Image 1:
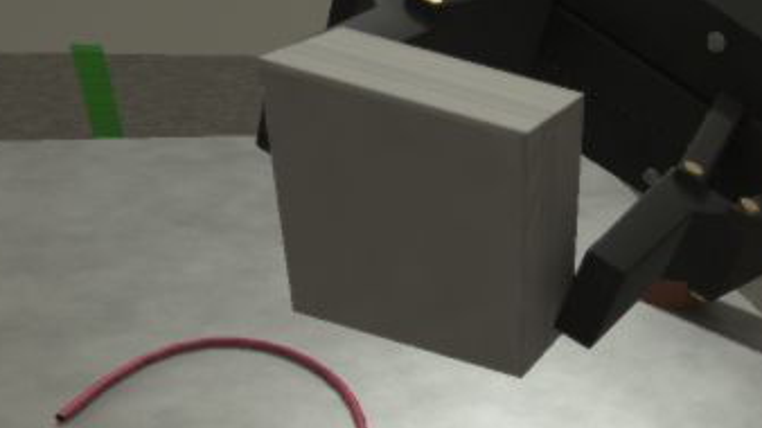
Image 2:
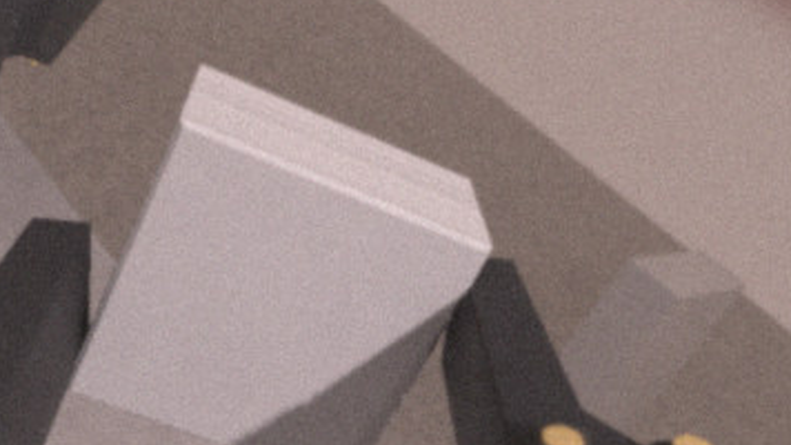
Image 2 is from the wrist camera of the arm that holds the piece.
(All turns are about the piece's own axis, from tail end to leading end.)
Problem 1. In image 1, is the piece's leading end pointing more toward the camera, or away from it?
Toward
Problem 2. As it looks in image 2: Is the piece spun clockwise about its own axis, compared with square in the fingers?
Yes
